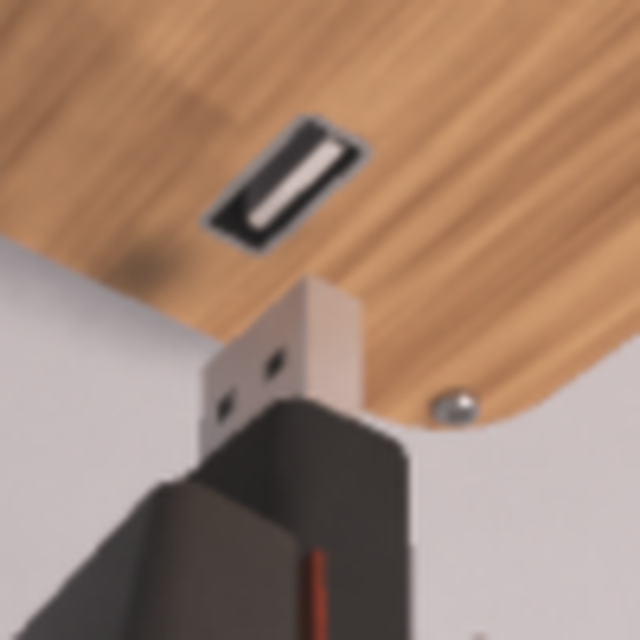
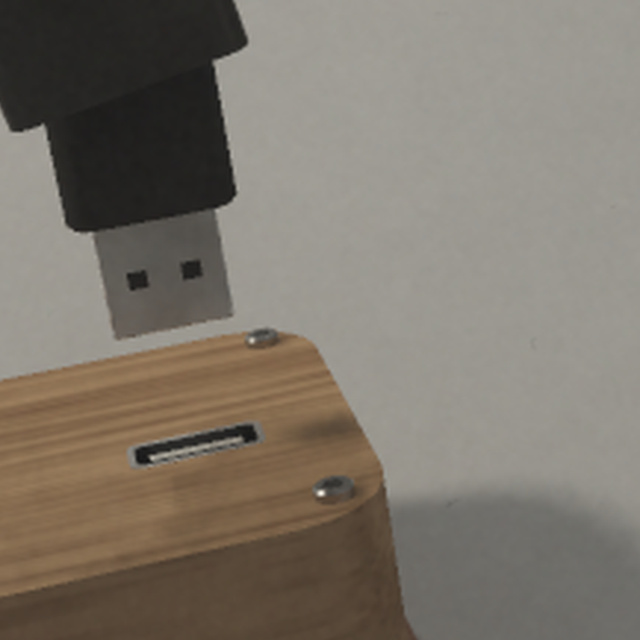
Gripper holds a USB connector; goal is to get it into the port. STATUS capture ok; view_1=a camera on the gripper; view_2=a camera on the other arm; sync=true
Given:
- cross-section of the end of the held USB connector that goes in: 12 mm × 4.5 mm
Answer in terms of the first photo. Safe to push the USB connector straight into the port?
Yes. It's lined up and straight, so push it straight in.
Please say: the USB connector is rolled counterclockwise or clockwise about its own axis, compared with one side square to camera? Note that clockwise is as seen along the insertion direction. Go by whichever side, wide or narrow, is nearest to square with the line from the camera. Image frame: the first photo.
Clockwise
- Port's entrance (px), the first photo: [283, 187]
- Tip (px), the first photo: [279, 332]
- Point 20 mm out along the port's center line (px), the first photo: [277, 409]
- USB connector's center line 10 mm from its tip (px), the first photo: [277, 452]
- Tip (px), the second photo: [173, 322]
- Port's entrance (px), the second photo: [196, 444]
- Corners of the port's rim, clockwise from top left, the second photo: [133, 448], [252, 423], [259, 440], [137, 467]
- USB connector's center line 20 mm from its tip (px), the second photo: [135, 128]
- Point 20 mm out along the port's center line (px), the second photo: [161, 260]
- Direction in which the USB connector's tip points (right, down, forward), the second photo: [0.13, 0.93, 0.33]
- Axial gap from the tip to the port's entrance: 13.5 mm
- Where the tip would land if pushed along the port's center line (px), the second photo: [196, 444]
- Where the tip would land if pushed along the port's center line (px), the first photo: [282, 187]
